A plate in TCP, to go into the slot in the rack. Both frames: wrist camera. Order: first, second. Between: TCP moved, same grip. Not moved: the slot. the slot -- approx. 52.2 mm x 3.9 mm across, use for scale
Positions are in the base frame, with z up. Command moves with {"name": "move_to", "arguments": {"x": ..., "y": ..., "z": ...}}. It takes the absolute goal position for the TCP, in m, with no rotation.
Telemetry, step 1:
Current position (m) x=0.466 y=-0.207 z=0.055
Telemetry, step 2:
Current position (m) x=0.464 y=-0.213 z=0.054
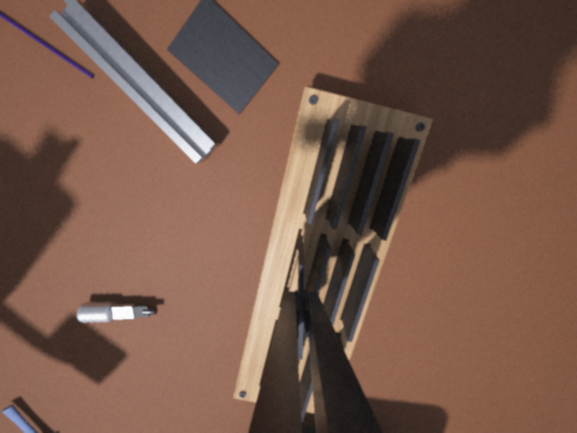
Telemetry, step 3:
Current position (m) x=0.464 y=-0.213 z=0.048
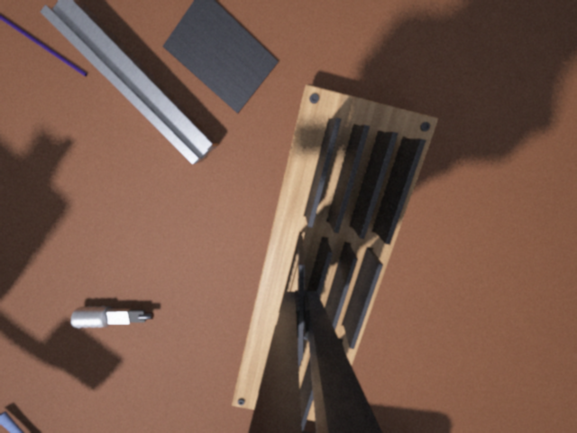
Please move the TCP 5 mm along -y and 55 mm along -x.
{"name": "move_to", "arguments": {"x": 0.409, "y": -0.218, "z": 0.048}}
